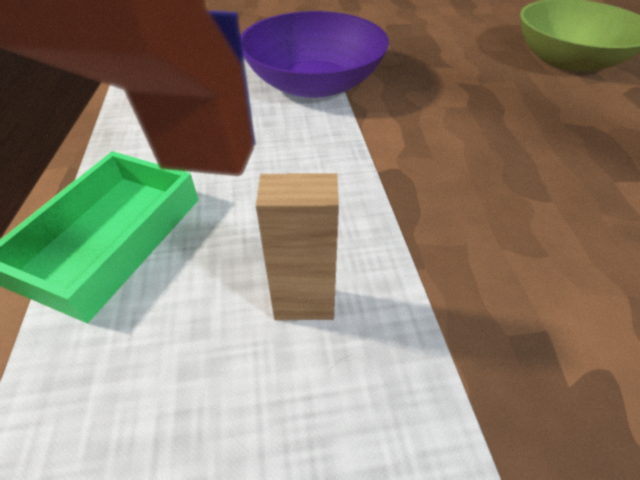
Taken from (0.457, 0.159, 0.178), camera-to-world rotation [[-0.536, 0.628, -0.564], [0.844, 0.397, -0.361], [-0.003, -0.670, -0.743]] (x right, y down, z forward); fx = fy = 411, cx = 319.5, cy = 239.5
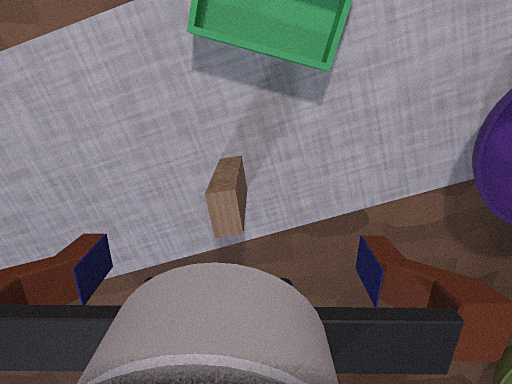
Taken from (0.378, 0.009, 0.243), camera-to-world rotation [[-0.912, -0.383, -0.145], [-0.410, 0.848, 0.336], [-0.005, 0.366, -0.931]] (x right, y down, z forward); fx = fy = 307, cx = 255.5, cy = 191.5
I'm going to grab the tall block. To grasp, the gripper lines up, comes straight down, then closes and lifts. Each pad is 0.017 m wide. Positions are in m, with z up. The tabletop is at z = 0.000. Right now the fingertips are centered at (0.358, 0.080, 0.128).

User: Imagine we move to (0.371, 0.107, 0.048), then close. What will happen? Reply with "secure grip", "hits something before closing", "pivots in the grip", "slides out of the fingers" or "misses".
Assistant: secure grip

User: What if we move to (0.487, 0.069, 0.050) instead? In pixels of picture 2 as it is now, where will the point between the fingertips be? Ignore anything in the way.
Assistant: (52, 90)

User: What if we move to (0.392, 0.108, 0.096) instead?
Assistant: (161, 238)

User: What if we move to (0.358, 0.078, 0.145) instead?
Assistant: (232, 272)
